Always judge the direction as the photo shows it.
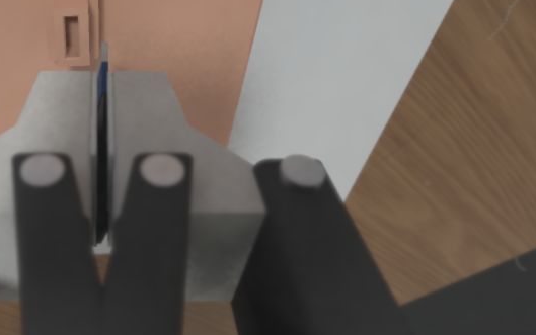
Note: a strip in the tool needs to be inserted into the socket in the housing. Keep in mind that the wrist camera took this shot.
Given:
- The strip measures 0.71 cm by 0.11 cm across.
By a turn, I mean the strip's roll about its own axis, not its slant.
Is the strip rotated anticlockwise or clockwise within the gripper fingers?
clockwise

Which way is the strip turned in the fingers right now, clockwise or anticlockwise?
clockwise
